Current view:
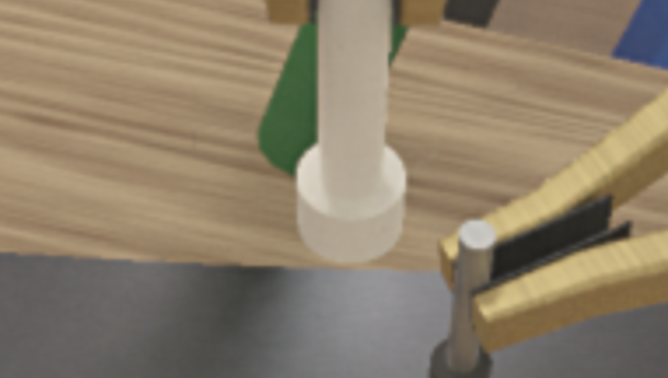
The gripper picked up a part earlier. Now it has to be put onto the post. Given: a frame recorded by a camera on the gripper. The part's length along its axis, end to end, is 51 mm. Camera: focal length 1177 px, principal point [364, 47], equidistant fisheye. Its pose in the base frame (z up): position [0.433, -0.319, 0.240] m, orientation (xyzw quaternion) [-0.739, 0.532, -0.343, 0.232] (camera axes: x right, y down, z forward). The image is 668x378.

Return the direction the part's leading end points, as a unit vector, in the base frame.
[0.06, -0.23, -0.97]

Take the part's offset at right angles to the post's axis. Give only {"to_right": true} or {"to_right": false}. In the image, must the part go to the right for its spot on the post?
{"to_right": true}

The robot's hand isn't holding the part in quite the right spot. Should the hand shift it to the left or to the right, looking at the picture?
It should shift it to the right.

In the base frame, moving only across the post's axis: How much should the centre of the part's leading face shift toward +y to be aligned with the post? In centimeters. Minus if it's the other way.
-1.71

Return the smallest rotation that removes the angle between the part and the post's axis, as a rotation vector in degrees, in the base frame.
[-1, 1, 0]

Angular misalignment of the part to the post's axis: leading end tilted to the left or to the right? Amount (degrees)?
1° left

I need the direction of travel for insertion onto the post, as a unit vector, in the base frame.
[0.04, -0.25, -0.97]
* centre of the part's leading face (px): [350, 222]
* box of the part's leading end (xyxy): [298, 182, 402, 264]
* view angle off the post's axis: 39°
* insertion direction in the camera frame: [-0.01, 0.74, 0.67]

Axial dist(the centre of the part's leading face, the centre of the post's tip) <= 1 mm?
yes
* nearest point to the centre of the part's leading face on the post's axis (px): [477, 231]
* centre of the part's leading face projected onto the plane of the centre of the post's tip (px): [350, 224]
